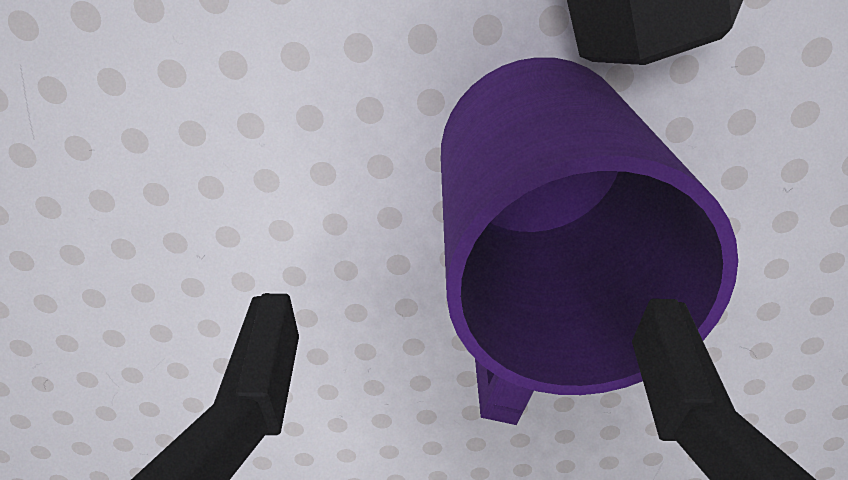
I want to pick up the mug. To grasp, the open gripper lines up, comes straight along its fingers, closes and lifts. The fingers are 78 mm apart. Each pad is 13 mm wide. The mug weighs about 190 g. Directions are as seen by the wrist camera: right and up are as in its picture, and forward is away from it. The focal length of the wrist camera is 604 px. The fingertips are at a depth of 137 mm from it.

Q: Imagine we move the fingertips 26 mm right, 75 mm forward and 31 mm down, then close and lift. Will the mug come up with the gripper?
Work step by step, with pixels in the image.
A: Open fingertips: (415, 378) and (638, 381)
Their height above the table: 53 mm
Way in: clear.
The fingers overlap it by 18 mm from their tips.
Width at the pads: 12 mm
Once gripped, the pads press on it head-on.
Weight: about 190 g
Center of mass: (545, 216)
The pads can hold that.
Answer: Yes.

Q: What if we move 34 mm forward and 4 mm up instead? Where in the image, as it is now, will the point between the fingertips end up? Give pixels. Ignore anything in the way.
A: (458, 287)

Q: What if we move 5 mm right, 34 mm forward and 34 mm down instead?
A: (476, 421)

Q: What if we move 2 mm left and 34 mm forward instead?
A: (450, 302)
